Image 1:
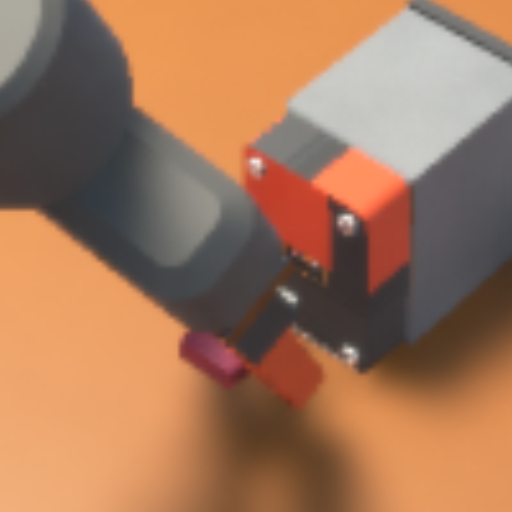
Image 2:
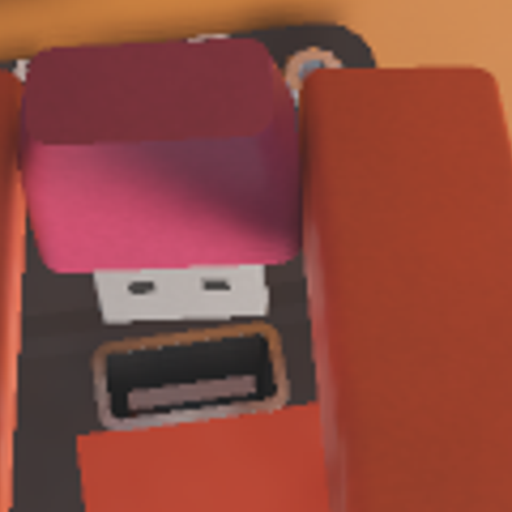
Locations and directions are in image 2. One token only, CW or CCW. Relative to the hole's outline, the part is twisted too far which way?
CW
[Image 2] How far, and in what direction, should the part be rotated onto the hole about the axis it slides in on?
8 degrees counterclockwise
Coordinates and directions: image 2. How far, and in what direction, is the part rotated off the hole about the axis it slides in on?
8 degrees clockwise
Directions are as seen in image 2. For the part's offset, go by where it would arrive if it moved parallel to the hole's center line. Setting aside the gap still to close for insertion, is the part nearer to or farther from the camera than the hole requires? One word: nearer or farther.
farther
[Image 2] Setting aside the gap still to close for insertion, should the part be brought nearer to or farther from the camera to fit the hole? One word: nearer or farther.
nearer
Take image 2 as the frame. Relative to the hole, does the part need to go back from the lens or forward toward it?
Forward toward the lens, 2 mm.
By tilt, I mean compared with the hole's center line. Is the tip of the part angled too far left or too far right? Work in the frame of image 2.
Too far right
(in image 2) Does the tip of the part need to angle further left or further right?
Further left
